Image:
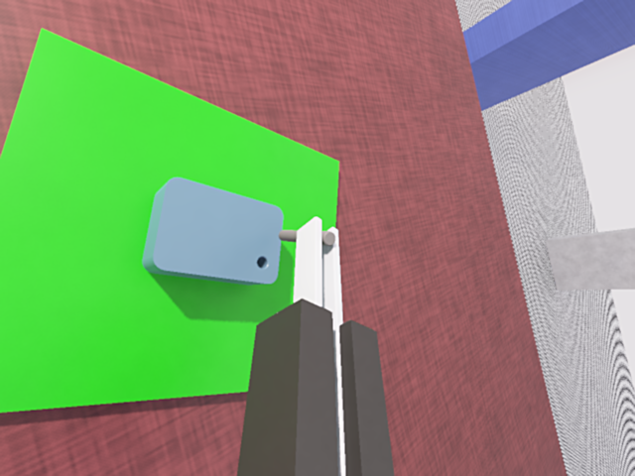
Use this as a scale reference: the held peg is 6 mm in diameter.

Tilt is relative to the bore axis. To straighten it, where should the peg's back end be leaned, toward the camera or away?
It should be leaned away from the camera.
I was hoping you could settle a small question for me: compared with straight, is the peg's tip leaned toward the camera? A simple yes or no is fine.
No
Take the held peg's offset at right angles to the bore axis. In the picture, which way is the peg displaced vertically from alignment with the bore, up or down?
Up
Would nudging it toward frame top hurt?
Yes
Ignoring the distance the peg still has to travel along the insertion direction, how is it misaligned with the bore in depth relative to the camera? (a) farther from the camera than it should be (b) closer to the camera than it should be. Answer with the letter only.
a
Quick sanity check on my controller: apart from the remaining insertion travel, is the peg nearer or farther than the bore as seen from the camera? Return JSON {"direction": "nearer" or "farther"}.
{"direction": "farther"}
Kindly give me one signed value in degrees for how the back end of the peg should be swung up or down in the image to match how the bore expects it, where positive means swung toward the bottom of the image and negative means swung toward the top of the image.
-8.0°
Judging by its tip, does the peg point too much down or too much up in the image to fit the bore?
up
